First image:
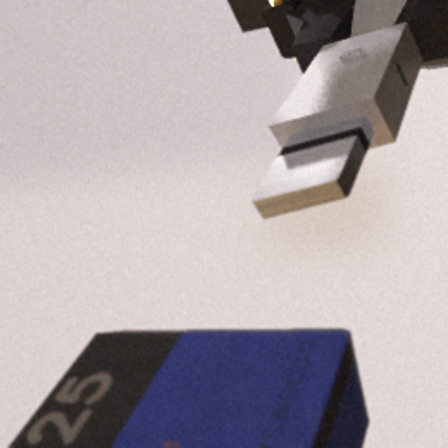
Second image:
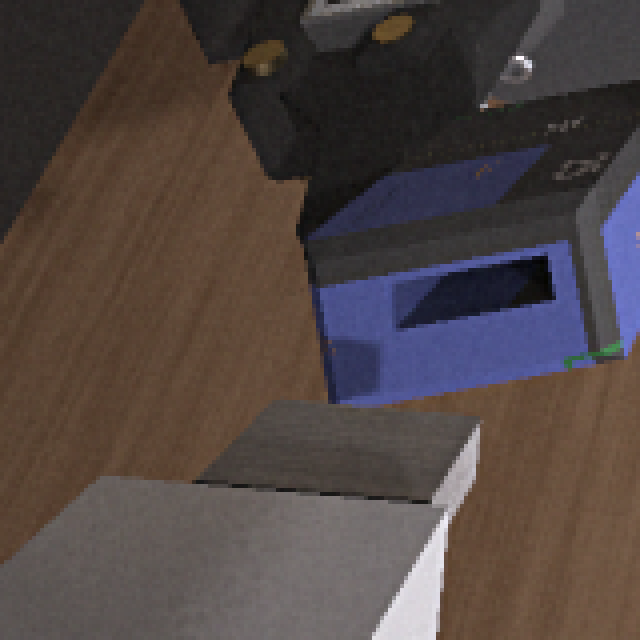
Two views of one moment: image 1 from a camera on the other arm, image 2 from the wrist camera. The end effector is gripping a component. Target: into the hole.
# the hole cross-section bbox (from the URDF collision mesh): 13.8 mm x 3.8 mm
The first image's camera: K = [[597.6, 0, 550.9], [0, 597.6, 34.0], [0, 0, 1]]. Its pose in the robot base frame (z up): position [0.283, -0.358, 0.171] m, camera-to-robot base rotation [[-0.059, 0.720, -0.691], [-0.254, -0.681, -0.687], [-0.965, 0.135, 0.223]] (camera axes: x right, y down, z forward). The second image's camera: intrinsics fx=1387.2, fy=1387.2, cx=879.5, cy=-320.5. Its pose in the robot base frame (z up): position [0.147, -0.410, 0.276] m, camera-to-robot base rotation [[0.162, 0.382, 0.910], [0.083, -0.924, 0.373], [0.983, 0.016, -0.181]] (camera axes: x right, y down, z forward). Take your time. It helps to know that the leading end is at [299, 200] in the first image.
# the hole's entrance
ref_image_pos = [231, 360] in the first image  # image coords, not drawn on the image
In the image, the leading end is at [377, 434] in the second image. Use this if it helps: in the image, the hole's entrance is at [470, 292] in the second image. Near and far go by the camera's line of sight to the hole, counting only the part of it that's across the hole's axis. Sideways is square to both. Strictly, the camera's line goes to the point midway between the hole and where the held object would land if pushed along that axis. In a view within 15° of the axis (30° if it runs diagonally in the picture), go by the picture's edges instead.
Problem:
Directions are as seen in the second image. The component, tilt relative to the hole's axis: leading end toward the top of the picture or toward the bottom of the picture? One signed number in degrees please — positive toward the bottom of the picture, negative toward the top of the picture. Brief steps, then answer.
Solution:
Leading end at [377, 434]
20 mm back along its center line: [231, 625]
If it were straight, that would be at [221, 630]
The difference has a component of 4.6 px toward the top of the picture
At about 20.5 px/mm, that's 4.6 / 20.5 = 0.2 mm
Its tail end leans asin(0.2 / 20) = 1° that way, so its leading end points toward the bottom of the picture
So: 1
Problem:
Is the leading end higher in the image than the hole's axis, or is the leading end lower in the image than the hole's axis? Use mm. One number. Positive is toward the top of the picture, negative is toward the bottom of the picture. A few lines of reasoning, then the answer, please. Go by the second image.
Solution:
Leading end at [377, 434], hole at [470, 292]
Gap along the axis ≈ 24.9 mm
Pushed straight in, it lands at [495, 286]
Its miss has a component of 6.5 px toward the top of the picture
Scale that way ≈ 12.34 px/mm
Offset = 6.5 / 12.34 = 0.5 mm
So: 0.5
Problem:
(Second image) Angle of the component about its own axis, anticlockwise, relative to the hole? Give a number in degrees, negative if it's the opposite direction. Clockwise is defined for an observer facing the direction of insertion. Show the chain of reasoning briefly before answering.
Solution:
Across its leading end, its midline runs from [278, 425] to [476, 443]
Matched to the hole, that would run from [279, 454] to [475, 415]
So it's rolled about 16° clockwise
So: -16
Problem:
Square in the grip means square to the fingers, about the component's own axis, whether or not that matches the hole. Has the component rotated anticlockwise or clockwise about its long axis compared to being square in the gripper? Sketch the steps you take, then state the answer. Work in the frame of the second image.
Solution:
Across its leading end, its midline runs from [278, 425] to [476, 443]
Square in the fingers, that would run from [277, 433] to [476, 435]
So it's rolled about 5° clockwise
So: clockwise
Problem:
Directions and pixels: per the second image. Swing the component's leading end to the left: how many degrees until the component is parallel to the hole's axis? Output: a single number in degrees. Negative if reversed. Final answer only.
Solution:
-1
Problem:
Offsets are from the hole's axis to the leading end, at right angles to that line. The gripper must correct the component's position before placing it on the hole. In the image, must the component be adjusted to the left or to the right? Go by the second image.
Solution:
To the left
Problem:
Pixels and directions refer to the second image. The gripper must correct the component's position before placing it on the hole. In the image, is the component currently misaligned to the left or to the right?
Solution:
To the right
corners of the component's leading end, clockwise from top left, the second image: [281, 398], [478, 416], [473, 470], [275, 453]
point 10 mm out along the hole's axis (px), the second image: [427, 344]
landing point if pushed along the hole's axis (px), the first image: [211, 359]
